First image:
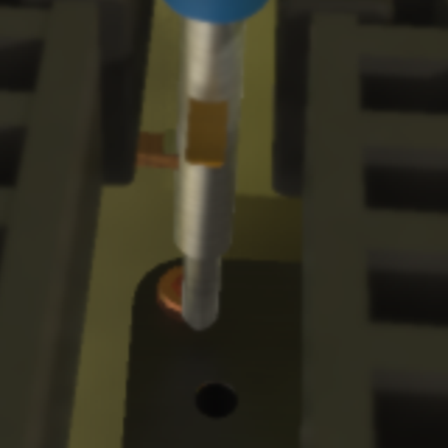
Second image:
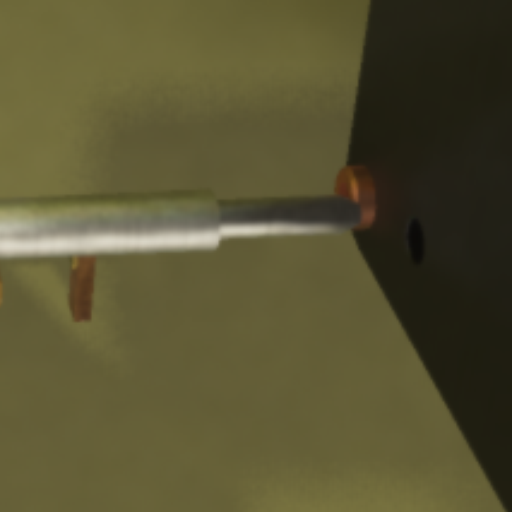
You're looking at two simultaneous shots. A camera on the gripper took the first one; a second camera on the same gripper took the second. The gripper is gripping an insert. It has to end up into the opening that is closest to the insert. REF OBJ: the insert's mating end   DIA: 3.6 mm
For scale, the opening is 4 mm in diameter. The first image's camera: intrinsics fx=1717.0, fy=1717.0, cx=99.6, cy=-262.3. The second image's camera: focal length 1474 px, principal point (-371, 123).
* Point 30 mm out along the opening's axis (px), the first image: (223, 174)
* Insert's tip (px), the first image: (199, 321)
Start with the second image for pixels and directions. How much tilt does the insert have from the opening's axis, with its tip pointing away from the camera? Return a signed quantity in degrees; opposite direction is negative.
+2
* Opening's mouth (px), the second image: (414, 241)
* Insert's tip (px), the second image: (357, 213)
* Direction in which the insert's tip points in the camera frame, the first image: [0.00, 0.83, 0.56]
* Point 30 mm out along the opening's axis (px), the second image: (51, 252)
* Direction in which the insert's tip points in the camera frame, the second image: [0.99, -0.05, -0.11]
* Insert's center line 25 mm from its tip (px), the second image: (73, 225)
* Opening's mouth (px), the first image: (216, 399)
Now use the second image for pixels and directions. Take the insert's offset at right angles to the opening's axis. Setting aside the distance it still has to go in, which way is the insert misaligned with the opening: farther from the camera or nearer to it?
Farther
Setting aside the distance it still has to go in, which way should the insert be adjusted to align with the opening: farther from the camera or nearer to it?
Nearer
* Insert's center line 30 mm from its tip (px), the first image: (209, 106)
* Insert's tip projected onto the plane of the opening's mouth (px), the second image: (383, 212)
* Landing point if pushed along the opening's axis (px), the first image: (198, 336)
